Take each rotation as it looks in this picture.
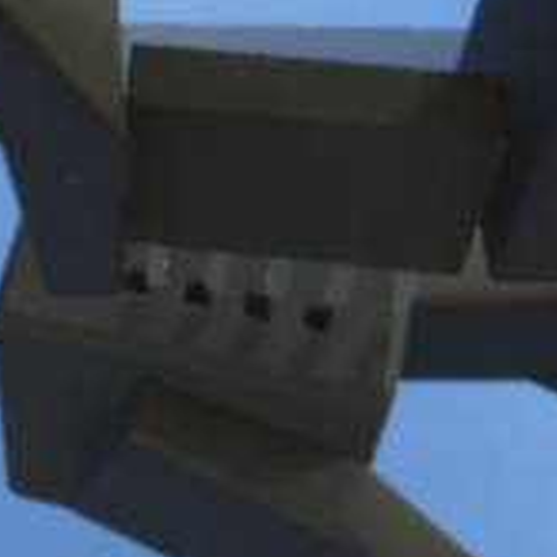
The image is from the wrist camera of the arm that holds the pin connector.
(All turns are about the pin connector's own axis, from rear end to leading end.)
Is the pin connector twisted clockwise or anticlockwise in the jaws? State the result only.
Clockwise
